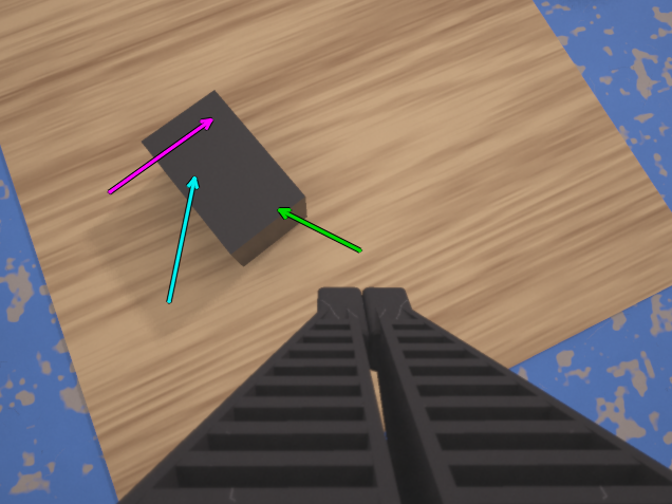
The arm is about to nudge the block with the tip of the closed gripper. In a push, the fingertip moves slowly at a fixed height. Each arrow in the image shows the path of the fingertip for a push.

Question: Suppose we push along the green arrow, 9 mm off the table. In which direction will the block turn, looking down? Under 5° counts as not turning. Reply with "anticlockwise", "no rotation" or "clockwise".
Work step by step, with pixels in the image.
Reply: The push goes from [359, 250] to [279, 210].
In the image, it goes mostly left.
The center of mass is at [229, 181]. Projected to the push's height, it's at [232, 186].
The push's line passes through the center of mass.
Pushing left, through the center of mass, slides it with almost no turn.
Answer: no rotation
